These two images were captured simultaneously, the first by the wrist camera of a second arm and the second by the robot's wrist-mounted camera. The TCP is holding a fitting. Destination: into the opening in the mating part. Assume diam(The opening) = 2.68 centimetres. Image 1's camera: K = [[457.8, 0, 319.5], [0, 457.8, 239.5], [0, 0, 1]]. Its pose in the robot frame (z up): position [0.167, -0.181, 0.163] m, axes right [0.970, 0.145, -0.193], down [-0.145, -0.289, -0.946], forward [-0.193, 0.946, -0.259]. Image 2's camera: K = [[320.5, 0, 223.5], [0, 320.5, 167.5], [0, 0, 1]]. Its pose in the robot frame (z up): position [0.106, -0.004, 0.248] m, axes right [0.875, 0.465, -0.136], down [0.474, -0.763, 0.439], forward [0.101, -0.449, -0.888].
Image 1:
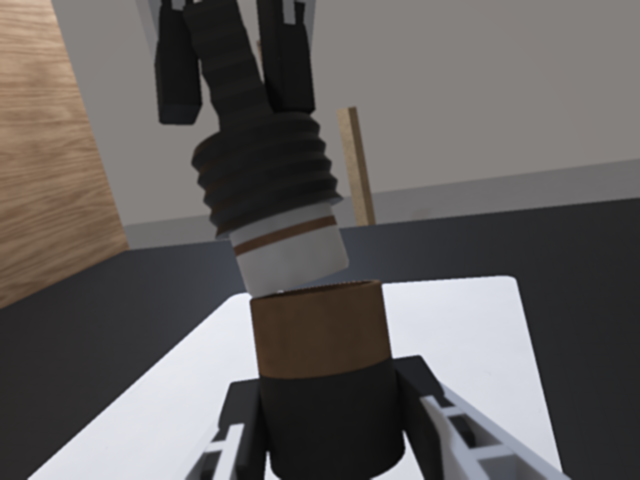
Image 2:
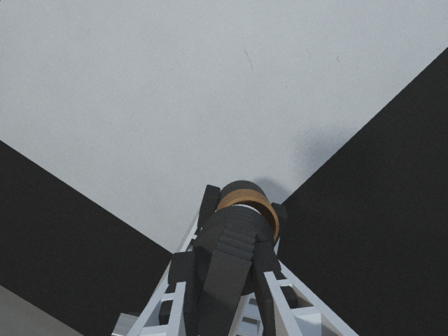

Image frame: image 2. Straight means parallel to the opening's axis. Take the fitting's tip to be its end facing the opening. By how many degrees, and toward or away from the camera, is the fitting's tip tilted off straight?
3.5 degrees, away from the camera.
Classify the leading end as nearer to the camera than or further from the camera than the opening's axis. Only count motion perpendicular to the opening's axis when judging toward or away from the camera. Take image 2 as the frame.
nearer
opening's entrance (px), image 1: (315, 289)
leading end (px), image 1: (300, 281)
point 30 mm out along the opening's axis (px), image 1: (297, 158)
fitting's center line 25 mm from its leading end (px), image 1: (266, 175)
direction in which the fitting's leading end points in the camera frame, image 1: [0.31, 0.95, -0.02]
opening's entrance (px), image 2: (247, 227)
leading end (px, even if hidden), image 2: (241, 228)
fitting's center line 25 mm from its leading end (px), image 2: (234, 250)
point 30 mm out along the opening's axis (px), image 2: (254, 256)
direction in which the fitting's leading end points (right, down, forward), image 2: [0.16, -0.15, 0.98]
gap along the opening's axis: 2.1 mm
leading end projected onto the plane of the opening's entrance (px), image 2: (240, 227)
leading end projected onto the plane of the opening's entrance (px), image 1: (301, 291)
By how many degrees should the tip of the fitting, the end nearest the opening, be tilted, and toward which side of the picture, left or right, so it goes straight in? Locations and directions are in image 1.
10.1° to the left
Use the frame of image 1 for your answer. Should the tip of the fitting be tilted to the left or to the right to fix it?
The tip should be tilted to the left.
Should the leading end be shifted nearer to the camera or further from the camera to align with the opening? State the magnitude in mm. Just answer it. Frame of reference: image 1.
0.3 mm further
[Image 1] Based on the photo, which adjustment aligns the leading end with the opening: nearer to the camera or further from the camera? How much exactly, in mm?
0.3 mm further
